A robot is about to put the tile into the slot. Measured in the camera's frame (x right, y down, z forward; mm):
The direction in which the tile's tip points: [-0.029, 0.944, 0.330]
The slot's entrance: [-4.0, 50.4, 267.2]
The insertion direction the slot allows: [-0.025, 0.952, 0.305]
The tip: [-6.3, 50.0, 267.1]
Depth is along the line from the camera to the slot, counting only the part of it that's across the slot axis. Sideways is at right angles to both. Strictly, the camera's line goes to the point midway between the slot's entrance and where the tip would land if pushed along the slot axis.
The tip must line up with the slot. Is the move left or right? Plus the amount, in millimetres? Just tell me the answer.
right, 2.2 mm

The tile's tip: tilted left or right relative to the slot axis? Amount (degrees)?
0 degrees

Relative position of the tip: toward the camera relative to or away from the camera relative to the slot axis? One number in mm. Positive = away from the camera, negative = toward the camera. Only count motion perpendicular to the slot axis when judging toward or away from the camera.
0.0

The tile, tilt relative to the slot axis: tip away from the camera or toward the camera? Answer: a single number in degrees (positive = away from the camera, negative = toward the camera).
+1
